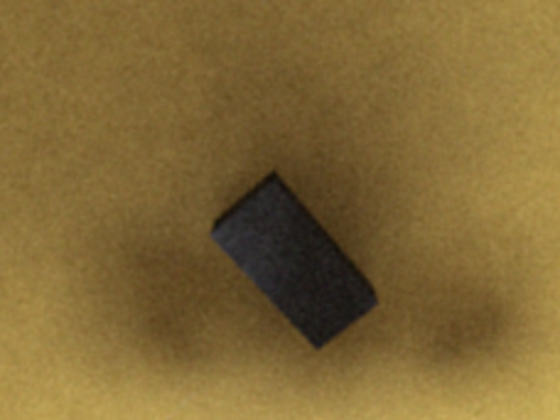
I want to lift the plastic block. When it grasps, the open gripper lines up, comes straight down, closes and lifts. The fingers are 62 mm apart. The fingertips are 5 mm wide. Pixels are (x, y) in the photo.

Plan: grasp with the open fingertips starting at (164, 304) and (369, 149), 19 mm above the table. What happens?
The fingers miss it, and close on air.
